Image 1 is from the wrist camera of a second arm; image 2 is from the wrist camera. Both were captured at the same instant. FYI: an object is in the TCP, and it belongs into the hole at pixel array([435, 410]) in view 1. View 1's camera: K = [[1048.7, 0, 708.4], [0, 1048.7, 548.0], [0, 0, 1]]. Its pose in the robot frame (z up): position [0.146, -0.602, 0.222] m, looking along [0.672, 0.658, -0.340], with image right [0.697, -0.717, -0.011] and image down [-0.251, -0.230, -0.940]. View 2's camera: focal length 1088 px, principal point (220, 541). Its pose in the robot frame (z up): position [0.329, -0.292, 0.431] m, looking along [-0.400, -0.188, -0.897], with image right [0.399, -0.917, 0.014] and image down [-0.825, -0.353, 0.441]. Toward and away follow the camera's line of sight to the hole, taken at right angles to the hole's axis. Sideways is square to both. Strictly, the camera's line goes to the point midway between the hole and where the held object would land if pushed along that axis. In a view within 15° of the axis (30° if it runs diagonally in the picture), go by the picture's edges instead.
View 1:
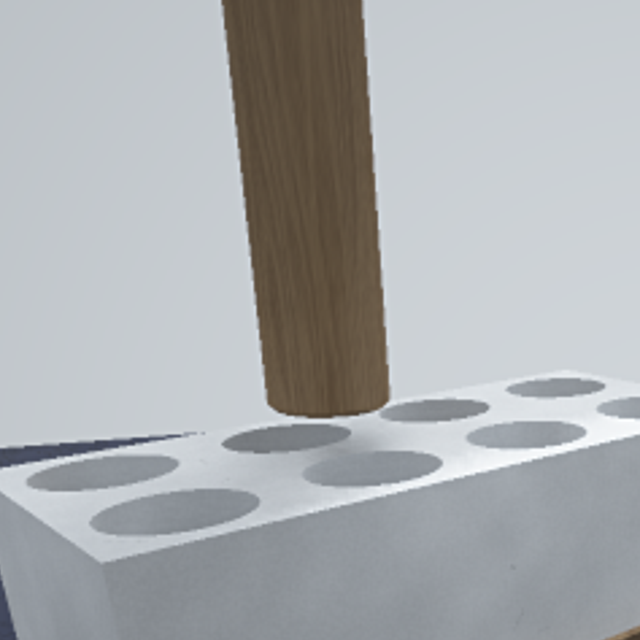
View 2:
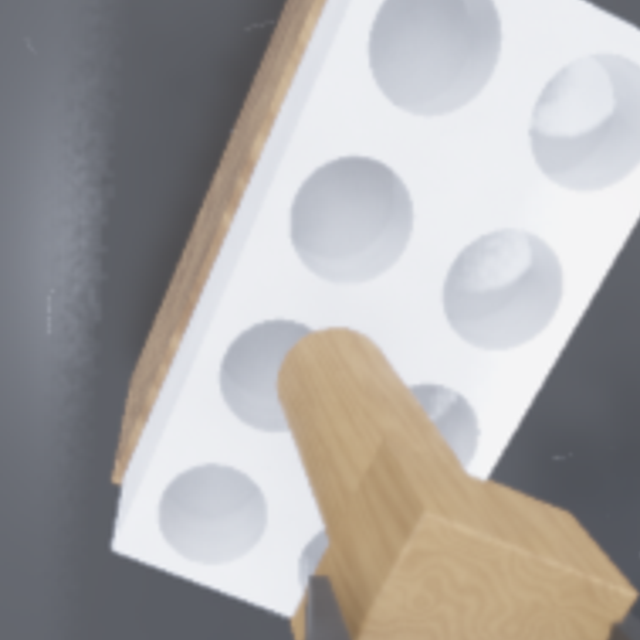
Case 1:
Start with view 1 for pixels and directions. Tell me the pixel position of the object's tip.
(330, 405)
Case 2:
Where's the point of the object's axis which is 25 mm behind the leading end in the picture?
(320, 302)
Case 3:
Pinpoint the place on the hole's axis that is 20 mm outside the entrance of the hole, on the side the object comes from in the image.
(427, 338)
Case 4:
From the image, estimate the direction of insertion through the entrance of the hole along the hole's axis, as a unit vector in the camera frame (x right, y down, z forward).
[0.01, 0.94, 0.34]
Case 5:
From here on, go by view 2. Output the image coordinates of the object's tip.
(332, 381)
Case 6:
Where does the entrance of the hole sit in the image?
(351, 221)
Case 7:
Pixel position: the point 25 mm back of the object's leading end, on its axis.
(349, 414)
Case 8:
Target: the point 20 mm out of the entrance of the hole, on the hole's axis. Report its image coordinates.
(362, 237)
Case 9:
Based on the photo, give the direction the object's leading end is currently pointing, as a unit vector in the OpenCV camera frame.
[-0.07, -0.44, 0.90]
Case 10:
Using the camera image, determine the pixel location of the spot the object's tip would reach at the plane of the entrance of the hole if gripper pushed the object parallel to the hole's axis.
(329, 371)
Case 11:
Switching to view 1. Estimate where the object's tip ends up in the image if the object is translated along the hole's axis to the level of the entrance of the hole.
(334, 440)
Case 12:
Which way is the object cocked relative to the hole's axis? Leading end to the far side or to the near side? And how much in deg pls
far side, 2°
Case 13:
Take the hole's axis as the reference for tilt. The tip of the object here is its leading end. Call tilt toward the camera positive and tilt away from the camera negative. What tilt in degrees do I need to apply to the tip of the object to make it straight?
+2°
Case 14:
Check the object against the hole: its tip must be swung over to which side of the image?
Right
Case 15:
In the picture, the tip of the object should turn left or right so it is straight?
right
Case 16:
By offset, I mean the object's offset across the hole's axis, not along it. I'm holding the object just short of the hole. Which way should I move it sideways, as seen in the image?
Right.
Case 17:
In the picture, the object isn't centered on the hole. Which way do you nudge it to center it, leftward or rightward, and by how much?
Rightward, 26.1 mm
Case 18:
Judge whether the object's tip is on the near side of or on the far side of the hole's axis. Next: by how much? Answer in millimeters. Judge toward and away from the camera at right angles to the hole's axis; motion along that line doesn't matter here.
near side, 27.2 mm
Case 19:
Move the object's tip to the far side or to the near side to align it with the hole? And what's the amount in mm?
far side, 27.2 mm
